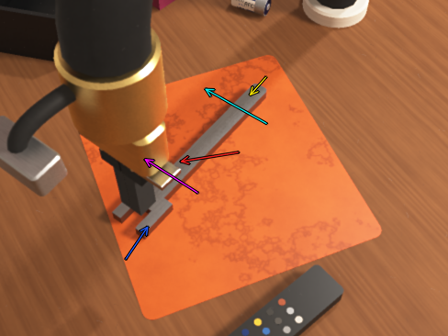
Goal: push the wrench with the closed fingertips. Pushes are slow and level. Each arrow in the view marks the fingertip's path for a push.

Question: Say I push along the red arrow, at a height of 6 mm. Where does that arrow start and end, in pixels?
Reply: From (238, 152) to (181, 161)

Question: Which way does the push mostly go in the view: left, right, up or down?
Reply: left

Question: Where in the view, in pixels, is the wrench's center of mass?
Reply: (193, 158)

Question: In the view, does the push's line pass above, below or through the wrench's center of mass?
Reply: Through it

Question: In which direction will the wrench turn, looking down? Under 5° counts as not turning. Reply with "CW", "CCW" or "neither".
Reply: neither
